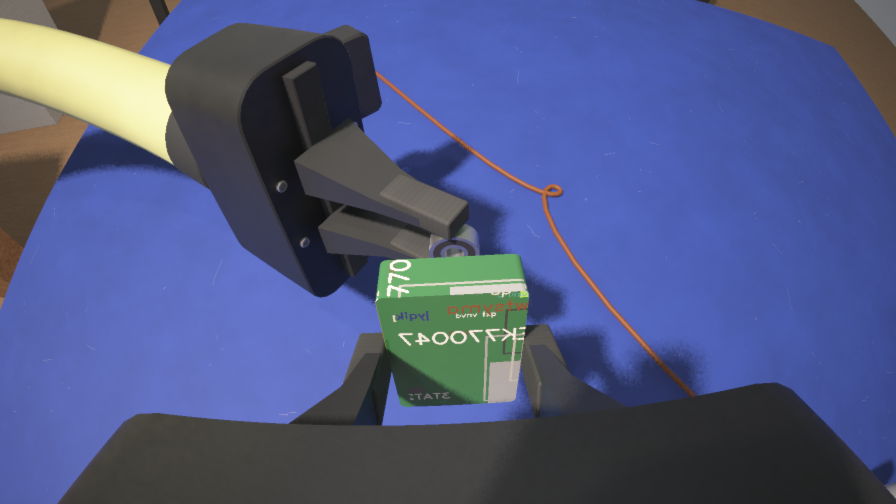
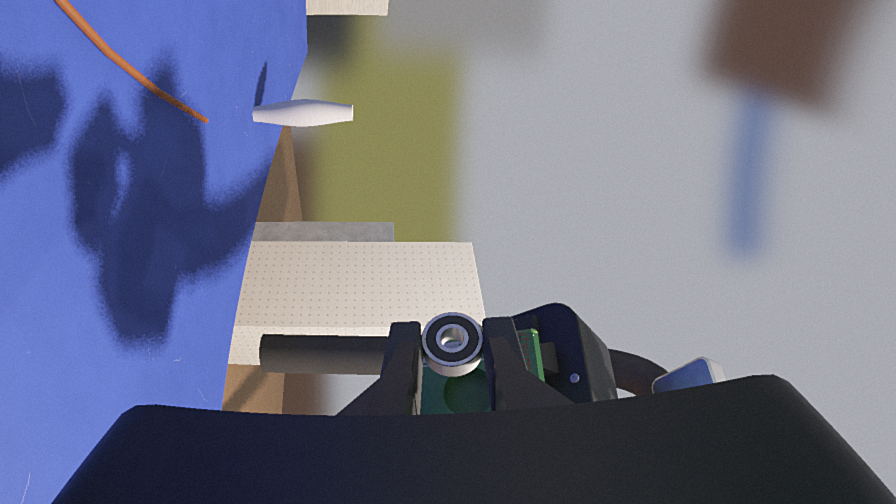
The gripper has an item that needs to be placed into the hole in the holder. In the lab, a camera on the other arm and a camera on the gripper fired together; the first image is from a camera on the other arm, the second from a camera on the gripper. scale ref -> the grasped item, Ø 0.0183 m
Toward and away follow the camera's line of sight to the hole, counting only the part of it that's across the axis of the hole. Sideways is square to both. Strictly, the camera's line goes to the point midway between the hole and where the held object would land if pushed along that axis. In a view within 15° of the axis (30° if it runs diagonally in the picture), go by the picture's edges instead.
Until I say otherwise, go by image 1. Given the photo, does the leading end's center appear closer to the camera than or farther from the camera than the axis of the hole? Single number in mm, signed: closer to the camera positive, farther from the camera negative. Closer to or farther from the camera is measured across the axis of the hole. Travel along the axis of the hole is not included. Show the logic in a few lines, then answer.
Image 1: leading end at (454, 253), hole at (443, 318)
Image 2: leading end at (452, 349), hole at (469, 391)
Let g be the gap along the axis, d the offset away from image 1's camera, and s the offset to the right in image 1
s ≈ 4.5 mm
In image 1 it looks 23.4 mm out along the axis: 0.76 g - 0.65 d + 0.01 s = 23.4
In image 2 it looks 2.0 mm across the axis (right is positive): -0.92 d + 0.4 s = 2.0
Solving: g = 30.5 mm, d = -0.2 mm
Answer: +0.2
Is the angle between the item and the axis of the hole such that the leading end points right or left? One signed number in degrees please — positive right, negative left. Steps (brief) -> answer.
Leading end at (454, 253)
10 mm back along its center line: (454, 233)
If it were straight, that would be at (453, 236)
The difference has a component of 1.5 px right
At about 2.63 px/mm, that's 1.5 / 2.63 = 0.6 mm
Its back end leans asin(0.6 / 10) = 3° that way, so its leading end points left
Answer: -3
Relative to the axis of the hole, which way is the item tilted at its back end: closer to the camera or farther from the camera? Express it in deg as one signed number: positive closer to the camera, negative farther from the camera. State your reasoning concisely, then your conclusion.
Leading end at (454, 253)
10 mm back along its center line: (454, 233)
If it were straight, that would be at (453, 236)
The difference has a component of 3.5 px closer to the camera
At about 2.05 px/mm, that's 3.5 / 2.05 = 1.7 mm
Its back end leans asin(1.7 / 10) = 10° that way, so its leading end points farther from the camera
Answer: +10
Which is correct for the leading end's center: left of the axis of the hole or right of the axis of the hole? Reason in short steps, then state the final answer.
Leading end at (454, 253), hole at (443, 318)
Gap along the axis ≈ 30.5 mm
Pushed straight in, it lands at (458, 317)
Its miss has a component of 14.2 px right
Scale that way ≈ 3.17 px/mm
Offset = 14.2 / 3.17 = 4.5 mm
Answer: right
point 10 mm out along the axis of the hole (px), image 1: (443, 295)
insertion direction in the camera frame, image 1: [0.03, 0.65, -0.76]
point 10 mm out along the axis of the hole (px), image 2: (464, 383)
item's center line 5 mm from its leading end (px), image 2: (452, 341)
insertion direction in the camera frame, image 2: [0.20, 0.56, 0.81]
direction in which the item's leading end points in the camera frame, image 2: [0.03, 0.62, 0.78]
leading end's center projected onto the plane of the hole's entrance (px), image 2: (468, 380)
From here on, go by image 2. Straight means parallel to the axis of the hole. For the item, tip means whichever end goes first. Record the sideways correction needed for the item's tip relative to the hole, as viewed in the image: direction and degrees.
Right, 10°
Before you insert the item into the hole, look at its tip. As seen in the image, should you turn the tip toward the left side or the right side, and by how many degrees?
The right side, 10 degrees
